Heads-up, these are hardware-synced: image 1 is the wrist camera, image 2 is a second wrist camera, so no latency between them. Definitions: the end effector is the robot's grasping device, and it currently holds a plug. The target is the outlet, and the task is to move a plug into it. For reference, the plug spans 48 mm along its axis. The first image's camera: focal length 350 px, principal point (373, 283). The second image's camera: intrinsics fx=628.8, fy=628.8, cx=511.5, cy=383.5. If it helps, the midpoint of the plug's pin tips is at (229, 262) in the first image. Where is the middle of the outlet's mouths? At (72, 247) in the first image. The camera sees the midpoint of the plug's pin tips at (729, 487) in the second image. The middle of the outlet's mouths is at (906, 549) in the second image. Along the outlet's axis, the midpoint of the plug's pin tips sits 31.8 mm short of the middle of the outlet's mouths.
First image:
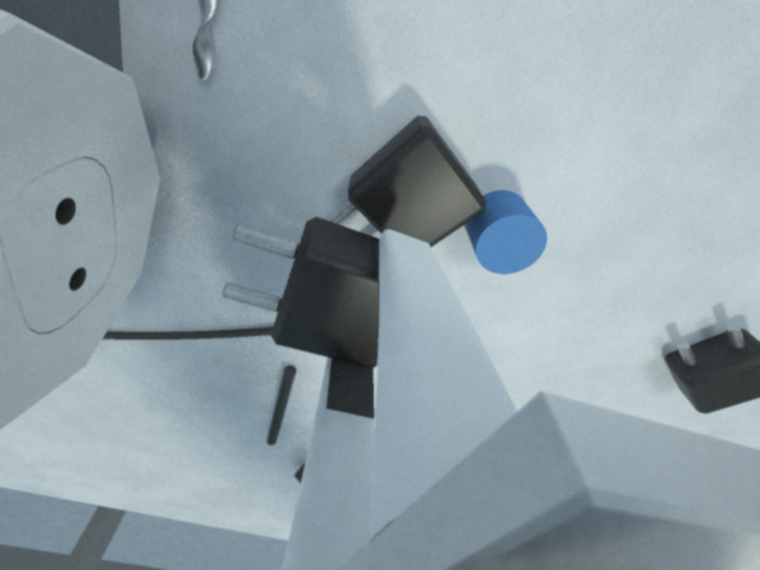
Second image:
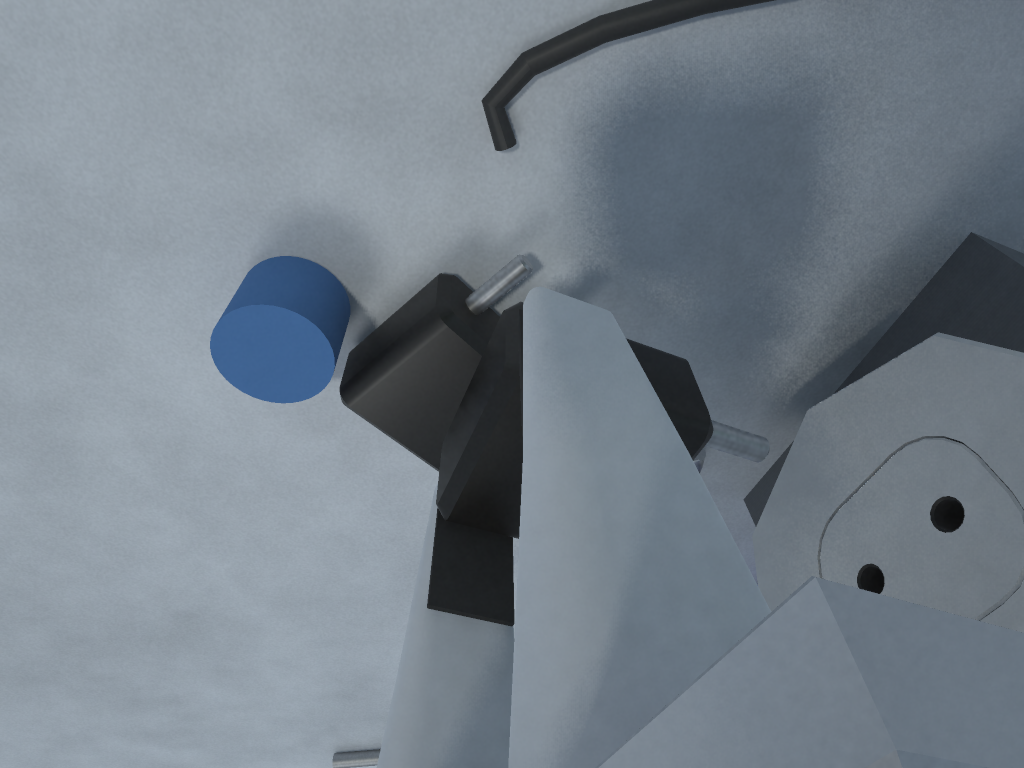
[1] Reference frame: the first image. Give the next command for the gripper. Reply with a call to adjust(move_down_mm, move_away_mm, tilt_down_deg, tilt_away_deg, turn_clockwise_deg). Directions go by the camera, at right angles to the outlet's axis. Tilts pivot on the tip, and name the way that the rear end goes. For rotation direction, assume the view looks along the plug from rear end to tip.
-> adjust(7.0, -4.2, 0, -2, -1)
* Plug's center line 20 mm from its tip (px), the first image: (304, 285)
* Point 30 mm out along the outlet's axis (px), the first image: (209, 286)
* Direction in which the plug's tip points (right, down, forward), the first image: [-0.93, -0.29, -0.24]
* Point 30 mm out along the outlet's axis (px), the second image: (763, 515)
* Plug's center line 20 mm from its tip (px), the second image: (628, 457)
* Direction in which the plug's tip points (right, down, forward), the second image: [0.93, 0.29, 0.24]
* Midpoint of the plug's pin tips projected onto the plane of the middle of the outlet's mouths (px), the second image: (874, 523)
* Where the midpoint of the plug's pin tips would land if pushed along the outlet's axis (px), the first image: (93, 222)
